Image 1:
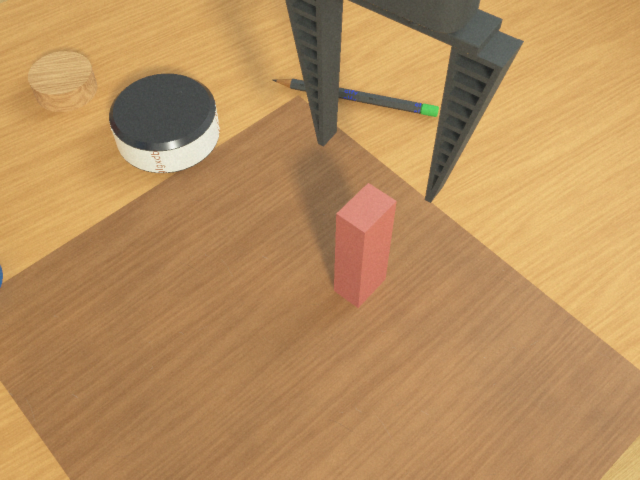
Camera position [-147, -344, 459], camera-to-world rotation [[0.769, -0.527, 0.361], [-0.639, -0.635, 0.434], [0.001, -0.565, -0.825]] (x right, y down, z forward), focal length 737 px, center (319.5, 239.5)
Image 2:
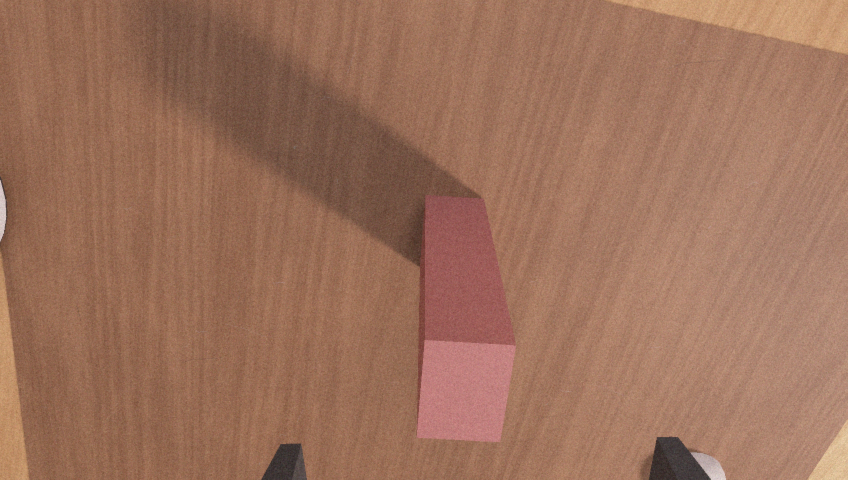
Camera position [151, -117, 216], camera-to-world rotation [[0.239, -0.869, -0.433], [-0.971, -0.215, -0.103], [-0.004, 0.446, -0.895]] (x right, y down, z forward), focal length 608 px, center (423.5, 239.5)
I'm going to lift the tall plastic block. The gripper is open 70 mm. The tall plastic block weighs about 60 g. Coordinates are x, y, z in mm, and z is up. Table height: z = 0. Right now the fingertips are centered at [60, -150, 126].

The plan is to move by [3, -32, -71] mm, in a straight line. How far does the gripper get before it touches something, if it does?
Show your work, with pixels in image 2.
Path of the gripper's tip: [477, 466] to [562, 299]
Height above the table: 126 mm to 55 mm
After 56 mm, a finger hits the tall plastic block at [419, 402].
Answer: About 56 mm

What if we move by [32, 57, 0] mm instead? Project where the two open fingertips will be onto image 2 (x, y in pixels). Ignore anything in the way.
[3, 279] and [413, 270]

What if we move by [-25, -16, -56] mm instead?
[377, 394] and [607, 389]

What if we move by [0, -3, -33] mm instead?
[340, 369] and [619, 363]

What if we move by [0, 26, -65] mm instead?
[256, 281] and [494, 276]

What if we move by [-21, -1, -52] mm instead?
[329, 382] and [567, 378]

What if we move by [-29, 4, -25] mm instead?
[288, 469] and [559, 464]
